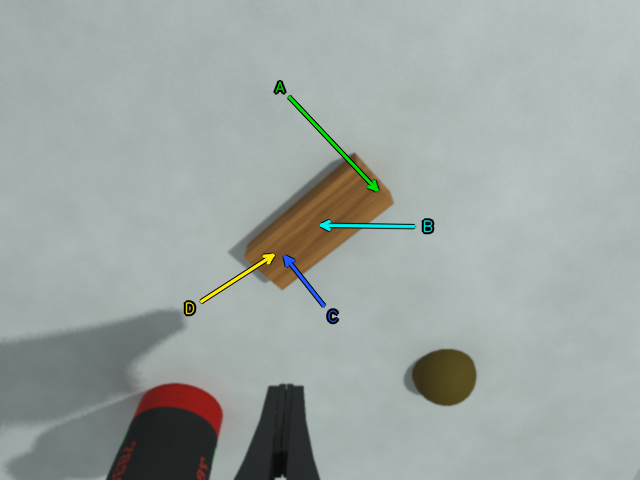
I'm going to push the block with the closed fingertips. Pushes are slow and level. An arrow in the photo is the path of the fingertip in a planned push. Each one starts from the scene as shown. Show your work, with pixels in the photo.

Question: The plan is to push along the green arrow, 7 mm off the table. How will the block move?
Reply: Center of mass: (316, 224)
Path: (289, 97) to (376, 189)
Looking along the push, its line passes 27 mm left of the center of mass.
Pushing on the left turns it clockwise.
Answer: It slides, and turns clockwise by about 30° (seen from above).

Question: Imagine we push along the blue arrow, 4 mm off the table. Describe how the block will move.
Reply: Center of mass: (316, 224)
Path: (323, 305) to (285, 257)
Looking along the push, its line passes 20 mm left of the center of mass.
Pushing on the left turns it clockwise.
Answer: It slides, and turns clockwise by about 25° (seen from above).
